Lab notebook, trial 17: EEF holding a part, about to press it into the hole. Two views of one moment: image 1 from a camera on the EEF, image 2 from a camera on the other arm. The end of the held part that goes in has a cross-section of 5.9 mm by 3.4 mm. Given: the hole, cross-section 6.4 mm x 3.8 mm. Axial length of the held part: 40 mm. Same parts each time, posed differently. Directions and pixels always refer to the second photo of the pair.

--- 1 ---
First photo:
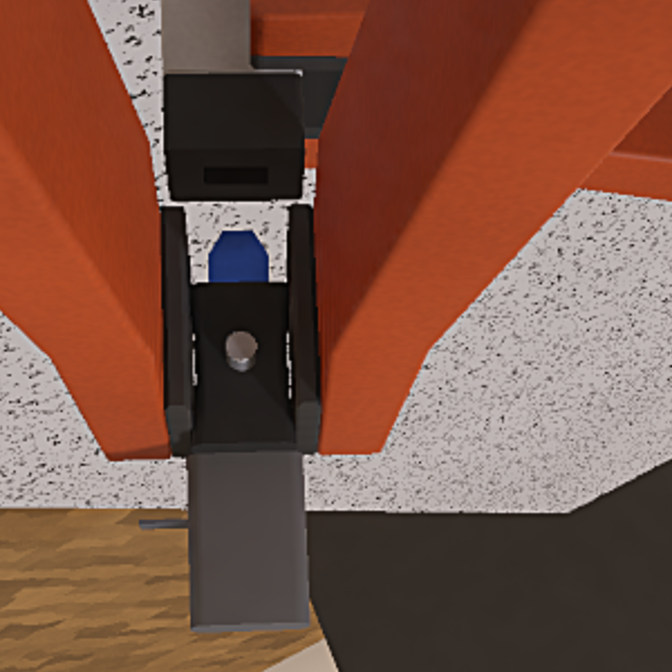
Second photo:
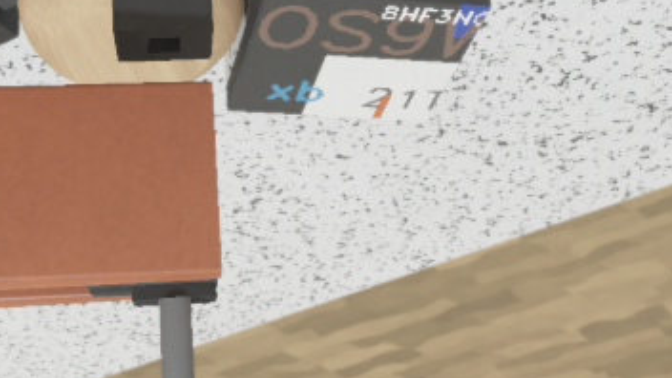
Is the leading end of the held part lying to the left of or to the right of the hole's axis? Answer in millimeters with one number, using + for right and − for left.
0
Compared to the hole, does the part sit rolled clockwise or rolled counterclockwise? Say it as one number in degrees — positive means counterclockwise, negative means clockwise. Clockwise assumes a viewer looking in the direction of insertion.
0
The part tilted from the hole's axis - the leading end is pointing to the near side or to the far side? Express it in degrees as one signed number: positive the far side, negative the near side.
0
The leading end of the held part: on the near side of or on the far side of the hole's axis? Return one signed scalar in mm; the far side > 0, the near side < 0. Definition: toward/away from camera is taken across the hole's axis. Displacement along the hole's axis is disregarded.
0
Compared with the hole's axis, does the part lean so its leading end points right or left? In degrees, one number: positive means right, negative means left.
0
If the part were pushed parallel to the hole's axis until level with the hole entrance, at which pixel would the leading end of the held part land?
(164, 45)
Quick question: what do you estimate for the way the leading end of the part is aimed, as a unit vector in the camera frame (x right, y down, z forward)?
[-0.06, -0.97, 0.22]

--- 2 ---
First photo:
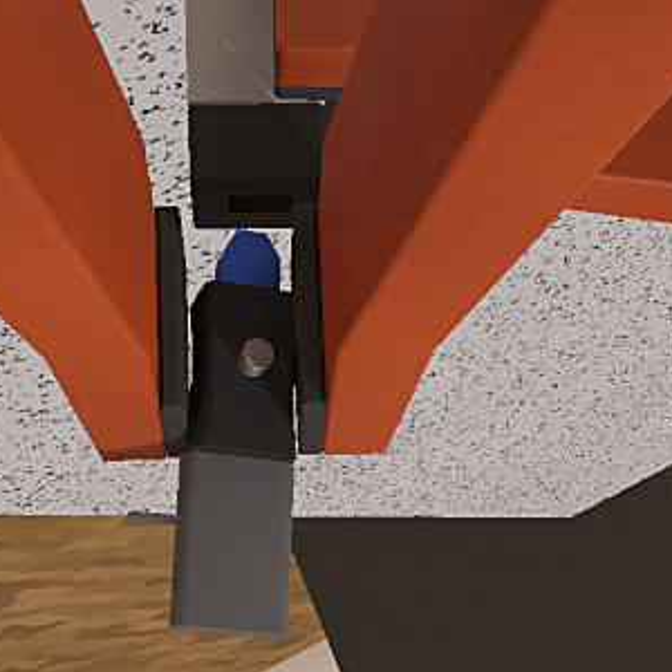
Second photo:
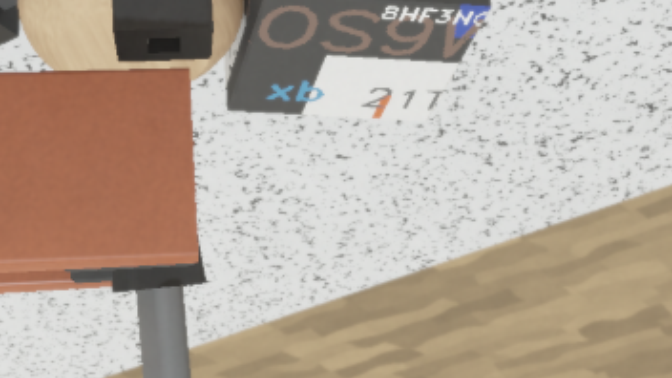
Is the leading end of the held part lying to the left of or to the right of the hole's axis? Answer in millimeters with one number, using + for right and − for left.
-3
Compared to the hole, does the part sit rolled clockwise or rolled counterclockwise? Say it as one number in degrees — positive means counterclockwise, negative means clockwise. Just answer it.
-14
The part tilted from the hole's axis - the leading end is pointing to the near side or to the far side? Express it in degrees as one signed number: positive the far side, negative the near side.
-5
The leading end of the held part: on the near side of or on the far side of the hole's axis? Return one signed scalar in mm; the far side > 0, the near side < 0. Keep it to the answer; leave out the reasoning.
1
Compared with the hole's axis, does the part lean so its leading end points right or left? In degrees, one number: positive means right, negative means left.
-3
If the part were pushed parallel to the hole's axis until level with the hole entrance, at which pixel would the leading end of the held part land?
(140, 49)
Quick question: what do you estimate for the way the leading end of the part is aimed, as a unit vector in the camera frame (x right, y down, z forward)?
[-0.10, -0.99, 0.13]
